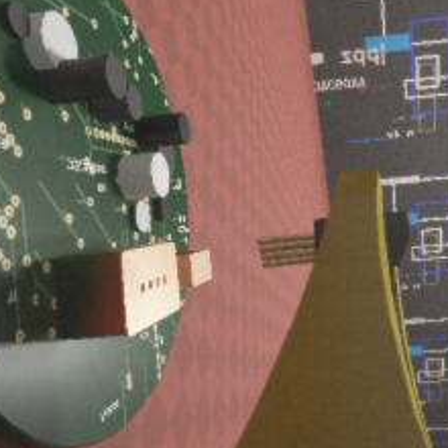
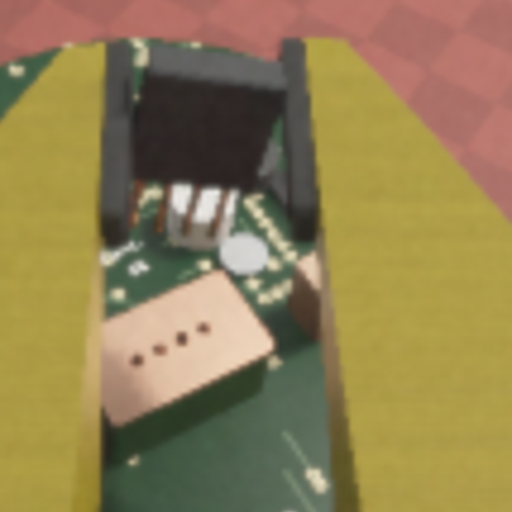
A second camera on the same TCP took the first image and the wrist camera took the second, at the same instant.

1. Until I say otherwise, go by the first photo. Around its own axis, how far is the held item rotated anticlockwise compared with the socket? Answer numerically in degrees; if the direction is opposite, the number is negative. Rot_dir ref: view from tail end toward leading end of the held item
-30
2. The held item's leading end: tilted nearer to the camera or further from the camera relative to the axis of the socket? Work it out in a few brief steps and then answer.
If it were straight, the held item would be seen about 78° from end-on
It's seen about 86° from end-on
Its tail end leans 86 - 78 = 8° further from the camera, so its leading end points nearer to the camera
So: Nearer
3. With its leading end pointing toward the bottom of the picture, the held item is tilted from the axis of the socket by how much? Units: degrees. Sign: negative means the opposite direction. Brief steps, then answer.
Leading end at (260, 253)
20 mm back along its center line: (398, 240)
If it were straight, that would be at (400, 241)
The difference has a component of 2.0 px toward the top of the picture
At about 7.0 px/mm, that's 2.0 / 7.0 = 0.3 mm
Its tail end leans asin(0.3 / 20) = 1° that way, so its leading end points toward the bottom of the picture
So: 1
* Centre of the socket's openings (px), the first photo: (154, 283)
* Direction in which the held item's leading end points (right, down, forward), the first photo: [-0.99, 0.09, -0.10]
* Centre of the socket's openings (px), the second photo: (170, 344)
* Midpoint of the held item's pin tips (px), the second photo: (170, 230)
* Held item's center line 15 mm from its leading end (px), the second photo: (203, 116)
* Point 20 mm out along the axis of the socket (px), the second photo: (185, 225)
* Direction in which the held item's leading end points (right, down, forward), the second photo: [-0.20, 0.72, 0.67]
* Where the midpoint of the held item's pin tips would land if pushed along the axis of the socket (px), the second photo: (161, 320)
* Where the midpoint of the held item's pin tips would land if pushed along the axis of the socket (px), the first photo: (153, 262)
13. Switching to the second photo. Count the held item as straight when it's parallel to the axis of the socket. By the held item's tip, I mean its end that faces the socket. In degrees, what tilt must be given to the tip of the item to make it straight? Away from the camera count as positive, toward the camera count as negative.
+5°
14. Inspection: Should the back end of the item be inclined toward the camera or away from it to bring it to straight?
The back end should be inclined 5° toward the camera.
